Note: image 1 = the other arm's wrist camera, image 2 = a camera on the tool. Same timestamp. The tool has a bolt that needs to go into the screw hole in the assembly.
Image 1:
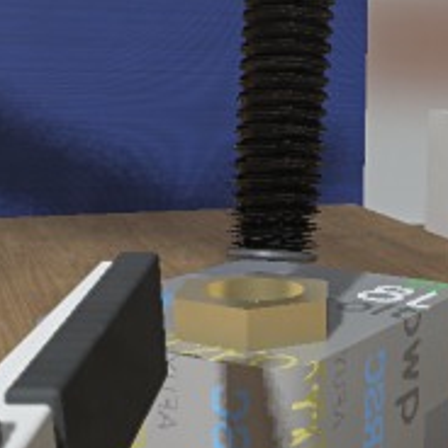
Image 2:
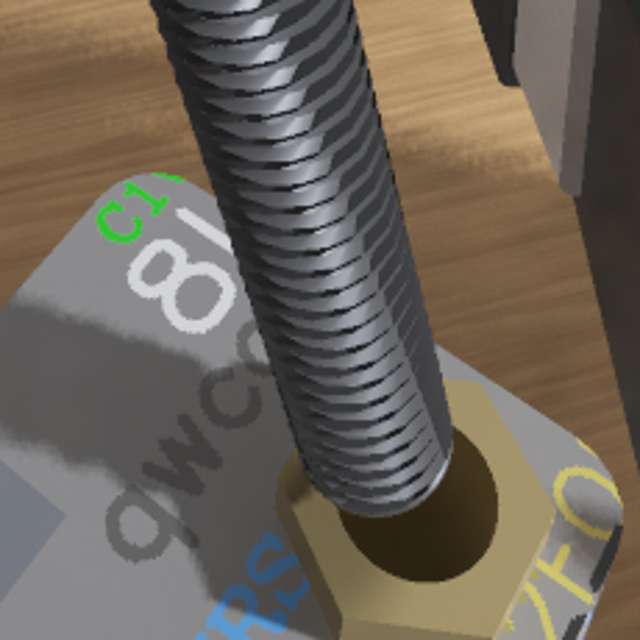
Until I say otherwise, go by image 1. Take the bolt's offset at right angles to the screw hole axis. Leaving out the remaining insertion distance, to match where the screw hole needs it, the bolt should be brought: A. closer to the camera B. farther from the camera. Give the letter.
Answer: A
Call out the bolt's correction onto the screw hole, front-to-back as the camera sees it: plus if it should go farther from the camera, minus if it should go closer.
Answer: -5.1 mm
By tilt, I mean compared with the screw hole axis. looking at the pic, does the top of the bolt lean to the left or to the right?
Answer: right
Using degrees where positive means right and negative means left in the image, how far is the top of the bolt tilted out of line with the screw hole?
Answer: 3.6°
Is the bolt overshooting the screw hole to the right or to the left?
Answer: right
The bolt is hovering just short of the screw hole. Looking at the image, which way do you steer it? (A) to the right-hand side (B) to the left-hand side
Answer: B
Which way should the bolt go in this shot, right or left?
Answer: It should go left.
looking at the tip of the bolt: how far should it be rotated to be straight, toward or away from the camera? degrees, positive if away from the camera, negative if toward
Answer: +13.2°
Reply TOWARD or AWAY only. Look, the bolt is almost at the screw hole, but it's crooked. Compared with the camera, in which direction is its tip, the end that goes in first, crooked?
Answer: TOWARD
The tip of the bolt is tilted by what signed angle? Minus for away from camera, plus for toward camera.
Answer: +13.2°
